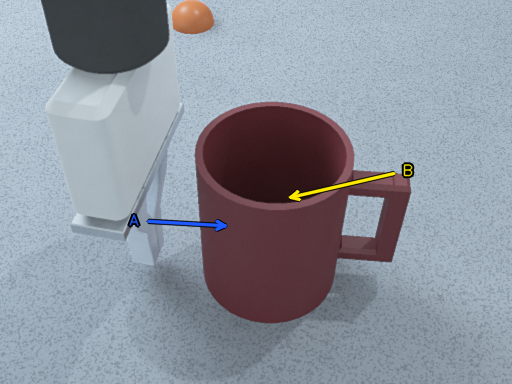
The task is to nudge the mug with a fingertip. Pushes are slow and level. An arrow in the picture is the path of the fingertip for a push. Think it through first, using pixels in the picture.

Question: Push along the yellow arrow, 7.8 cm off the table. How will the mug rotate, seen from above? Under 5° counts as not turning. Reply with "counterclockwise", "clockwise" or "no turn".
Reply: Center of mass: (283, 223)
Path: (393, 173) to (290, 197)
Looking along the push, its line passes 2.0 cm left of the center of mass.
Pushing on the left turns it clockwise.
Answer: clockwise
